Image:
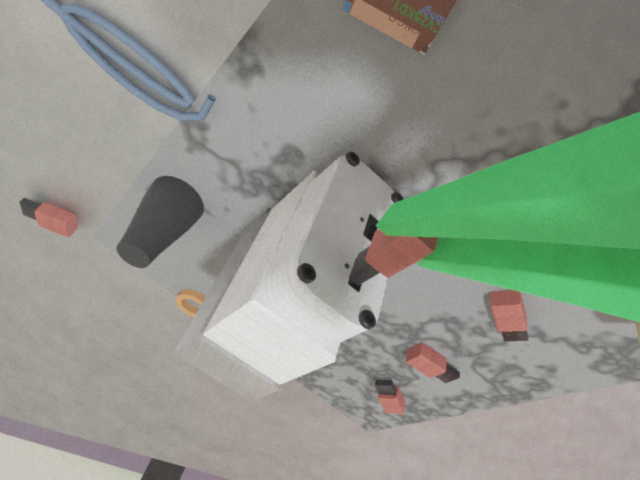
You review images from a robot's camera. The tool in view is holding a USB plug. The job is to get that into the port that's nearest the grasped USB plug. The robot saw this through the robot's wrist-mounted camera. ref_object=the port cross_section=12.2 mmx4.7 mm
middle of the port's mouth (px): [357, 274]
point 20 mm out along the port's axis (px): [399, 250]

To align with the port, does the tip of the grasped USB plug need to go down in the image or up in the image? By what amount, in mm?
down, 1.5 mm

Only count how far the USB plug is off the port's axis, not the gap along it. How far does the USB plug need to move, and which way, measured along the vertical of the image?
1.5 mm toward the bottom
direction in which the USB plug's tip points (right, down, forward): [-0.55, 0.42, 0.72]
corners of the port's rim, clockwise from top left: [356, 258], [365, 266], [358, 291], [348, 283]
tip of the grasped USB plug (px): [358, 269]
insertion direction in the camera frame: [-0.60, 0.43, 0.67]
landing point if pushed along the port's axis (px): [350, 273]
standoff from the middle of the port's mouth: 3.8 mm
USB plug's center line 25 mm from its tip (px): [409, 237]
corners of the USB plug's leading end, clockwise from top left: [357, 253], [367, 260], [358, 286], [347, 278]

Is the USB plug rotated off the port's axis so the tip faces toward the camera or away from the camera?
away

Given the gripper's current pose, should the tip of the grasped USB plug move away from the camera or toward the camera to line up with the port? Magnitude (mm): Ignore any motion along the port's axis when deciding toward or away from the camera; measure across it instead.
away, 2.9 mm

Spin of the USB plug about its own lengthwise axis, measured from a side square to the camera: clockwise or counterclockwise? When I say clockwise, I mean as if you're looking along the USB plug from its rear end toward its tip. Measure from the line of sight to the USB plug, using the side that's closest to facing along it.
counterclockwise
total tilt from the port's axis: 4 degrees
